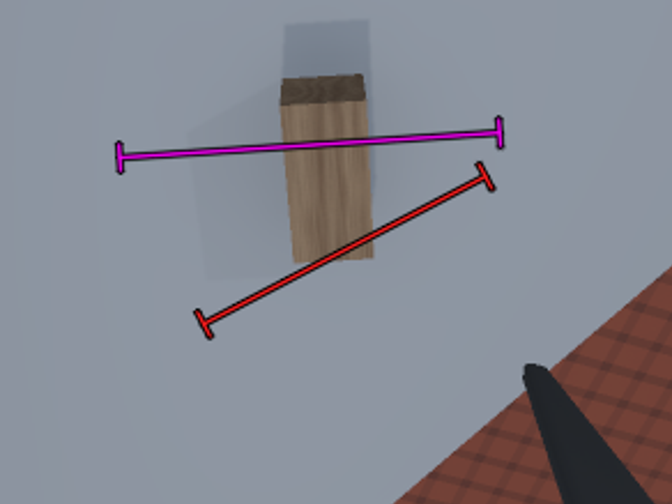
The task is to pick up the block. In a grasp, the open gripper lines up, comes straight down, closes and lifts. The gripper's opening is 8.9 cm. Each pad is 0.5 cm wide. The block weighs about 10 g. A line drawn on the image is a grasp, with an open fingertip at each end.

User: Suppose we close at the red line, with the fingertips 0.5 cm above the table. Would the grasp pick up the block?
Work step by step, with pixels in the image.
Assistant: Open fingertips: (203, 324) and (485, 176)
Way in: clear.
The fingers overlap it by 1.3 cm from their tips.
They only catch its edge, so the first finger pushes it aside.
Answer: No.
